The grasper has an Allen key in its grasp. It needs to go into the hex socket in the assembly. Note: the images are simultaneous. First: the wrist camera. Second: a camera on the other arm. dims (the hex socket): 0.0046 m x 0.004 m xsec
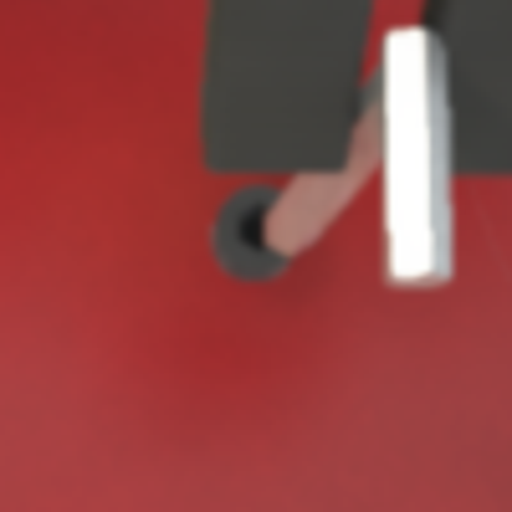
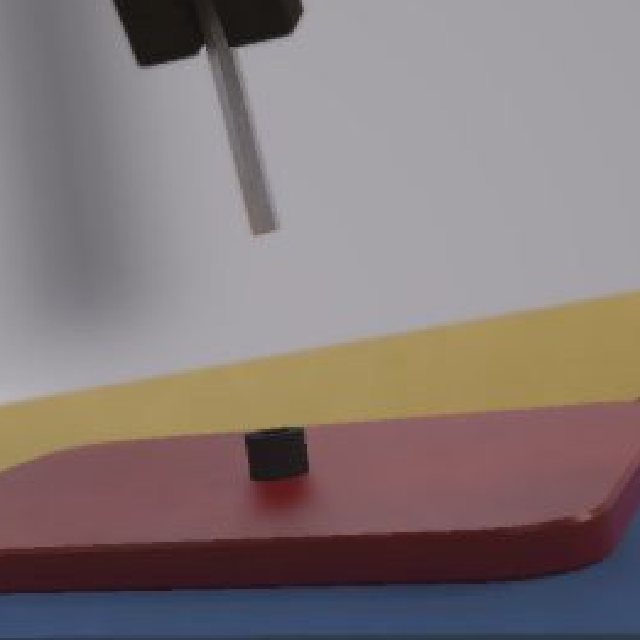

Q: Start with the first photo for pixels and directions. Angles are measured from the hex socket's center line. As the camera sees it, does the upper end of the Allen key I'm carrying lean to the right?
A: Yes
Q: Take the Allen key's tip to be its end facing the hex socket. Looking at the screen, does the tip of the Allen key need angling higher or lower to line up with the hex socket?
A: Higher
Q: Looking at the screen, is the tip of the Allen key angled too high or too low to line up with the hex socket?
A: Too low
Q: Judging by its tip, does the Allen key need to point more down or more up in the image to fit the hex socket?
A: up
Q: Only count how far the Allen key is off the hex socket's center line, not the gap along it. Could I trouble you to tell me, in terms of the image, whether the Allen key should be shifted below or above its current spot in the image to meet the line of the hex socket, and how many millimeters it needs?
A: Above, 6.2 mm
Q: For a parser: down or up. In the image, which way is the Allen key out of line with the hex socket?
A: down
